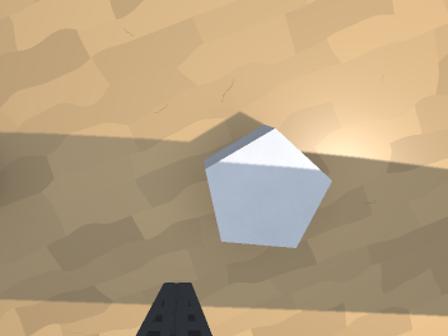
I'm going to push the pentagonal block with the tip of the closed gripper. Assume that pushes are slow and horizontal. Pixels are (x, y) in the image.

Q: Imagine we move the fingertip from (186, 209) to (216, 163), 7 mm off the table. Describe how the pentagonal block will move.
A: It slides, and turns clockwise by about 15° (seen from above).
